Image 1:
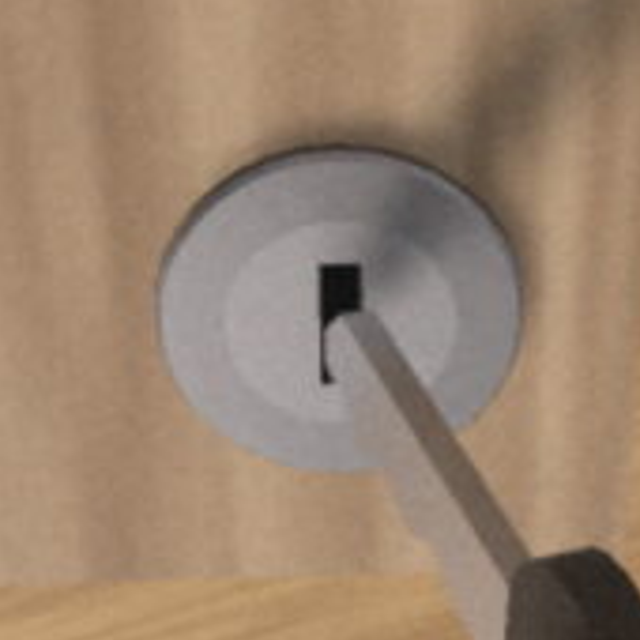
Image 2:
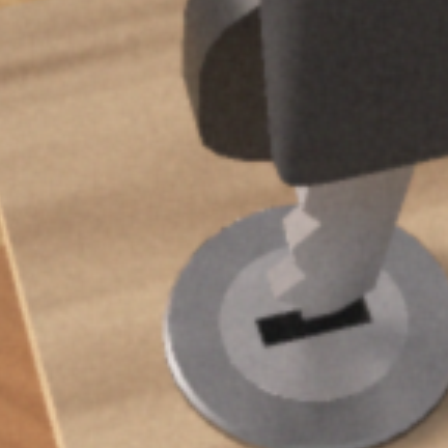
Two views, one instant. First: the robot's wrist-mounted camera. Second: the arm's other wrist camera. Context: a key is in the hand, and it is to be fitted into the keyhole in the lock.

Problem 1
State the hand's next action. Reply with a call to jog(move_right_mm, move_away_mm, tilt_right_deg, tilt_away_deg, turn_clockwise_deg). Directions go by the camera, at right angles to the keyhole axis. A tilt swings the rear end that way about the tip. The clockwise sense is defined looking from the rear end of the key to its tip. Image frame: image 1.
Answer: jog(0.0, 0.1, -16, -1, 0)
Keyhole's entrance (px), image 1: [341, 324]
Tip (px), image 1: [342, 343]
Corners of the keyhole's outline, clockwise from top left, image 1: [317, 263], [362, 262], [363, 383], [320, 384]
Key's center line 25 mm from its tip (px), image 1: [495, 597]
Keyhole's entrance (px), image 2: [313, 321]
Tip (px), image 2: [315, 302]
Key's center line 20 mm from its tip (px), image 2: [341, 190]
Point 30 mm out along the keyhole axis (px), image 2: [318, 20]
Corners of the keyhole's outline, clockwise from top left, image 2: [254, 319], [363, 293], [373, 322], [263, 348]
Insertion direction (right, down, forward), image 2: [-0.02, 0.43, 0.90]
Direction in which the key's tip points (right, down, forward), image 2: [-0.09, 0.17, 0.98]
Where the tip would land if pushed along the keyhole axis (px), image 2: [314, 320]
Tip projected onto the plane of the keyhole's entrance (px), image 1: [340, 323]
